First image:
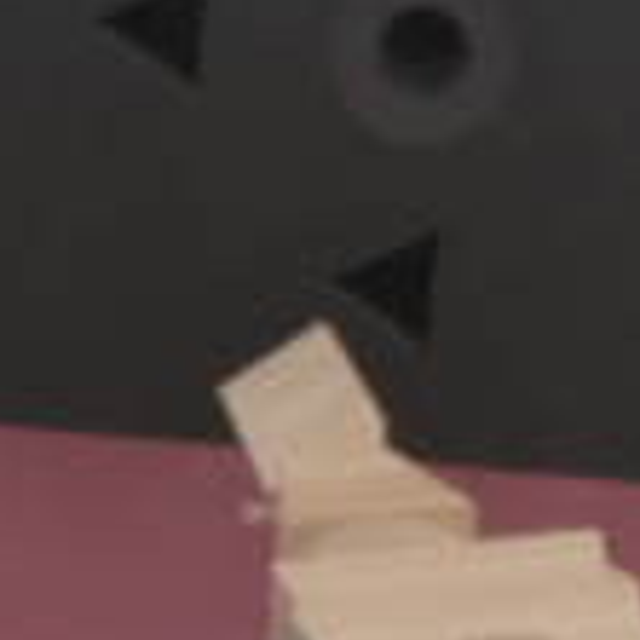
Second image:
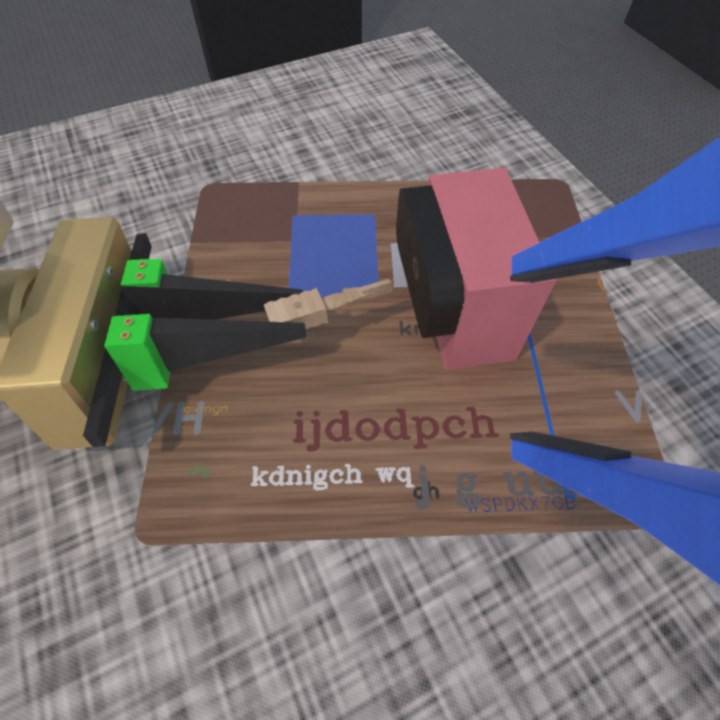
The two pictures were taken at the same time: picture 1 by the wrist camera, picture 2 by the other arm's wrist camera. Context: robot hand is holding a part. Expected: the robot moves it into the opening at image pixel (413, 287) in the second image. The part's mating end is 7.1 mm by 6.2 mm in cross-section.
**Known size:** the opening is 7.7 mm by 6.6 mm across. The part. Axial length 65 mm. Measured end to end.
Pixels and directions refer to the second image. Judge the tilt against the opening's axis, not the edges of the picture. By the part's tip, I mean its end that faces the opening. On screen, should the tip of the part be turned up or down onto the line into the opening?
down

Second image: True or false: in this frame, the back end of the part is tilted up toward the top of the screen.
False

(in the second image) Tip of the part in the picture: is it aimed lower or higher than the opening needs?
higher

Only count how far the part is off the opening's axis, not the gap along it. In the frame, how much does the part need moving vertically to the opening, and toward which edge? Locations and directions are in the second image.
3.0 mm, toward the bottom edge

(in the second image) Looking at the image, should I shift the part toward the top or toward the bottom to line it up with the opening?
Shift it toward the bottom of the image.

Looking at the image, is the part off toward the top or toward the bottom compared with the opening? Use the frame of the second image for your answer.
It's off toward the top of the image.

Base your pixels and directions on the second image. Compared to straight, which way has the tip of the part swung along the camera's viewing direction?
Away from the camera

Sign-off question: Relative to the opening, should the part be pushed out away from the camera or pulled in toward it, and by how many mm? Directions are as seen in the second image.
In toward the camera, 6.4 mm
